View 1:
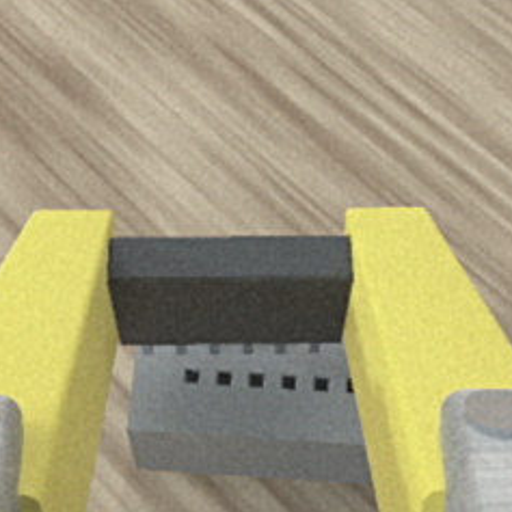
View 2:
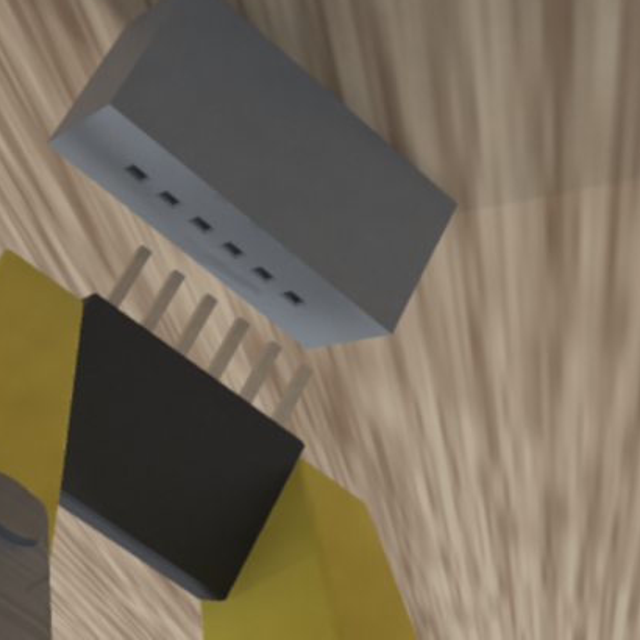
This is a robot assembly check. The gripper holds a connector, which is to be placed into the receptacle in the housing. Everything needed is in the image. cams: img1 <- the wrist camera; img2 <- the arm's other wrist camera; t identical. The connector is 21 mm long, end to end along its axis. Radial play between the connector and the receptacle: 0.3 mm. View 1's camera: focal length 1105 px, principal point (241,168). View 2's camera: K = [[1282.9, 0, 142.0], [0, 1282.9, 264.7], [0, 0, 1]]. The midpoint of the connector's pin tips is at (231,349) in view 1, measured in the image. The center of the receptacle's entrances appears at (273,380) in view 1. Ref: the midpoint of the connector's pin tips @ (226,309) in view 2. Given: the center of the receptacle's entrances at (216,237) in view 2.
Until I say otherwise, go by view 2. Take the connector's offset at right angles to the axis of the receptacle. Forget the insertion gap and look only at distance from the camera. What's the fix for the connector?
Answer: Move it toward the camera.

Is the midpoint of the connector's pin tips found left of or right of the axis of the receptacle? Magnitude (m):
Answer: Right, 0.0037 m

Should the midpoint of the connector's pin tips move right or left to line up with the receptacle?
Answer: Left

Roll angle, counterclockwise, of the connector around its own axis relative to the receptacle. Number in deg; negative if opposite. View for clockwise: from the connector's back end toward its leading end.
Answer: 4
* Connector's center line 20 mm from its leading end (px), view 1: (230,262)
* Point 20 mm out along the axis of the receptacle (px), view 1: (279,301)
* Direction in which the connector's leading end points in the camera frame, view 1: [0.00, 0.53, 0.85]
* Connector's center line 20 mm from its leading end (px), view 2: (110,514)
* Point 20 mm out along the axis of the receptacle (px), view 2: (98,440)
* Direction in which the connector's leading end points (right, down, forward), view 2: [0.48, -0.79, 0.37]
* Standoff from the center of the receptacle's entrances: 0.0039 m
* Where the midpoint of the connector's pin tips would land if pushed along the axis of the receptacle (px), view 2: (247,273)
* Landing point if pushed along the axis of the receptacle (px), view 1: (231,363)
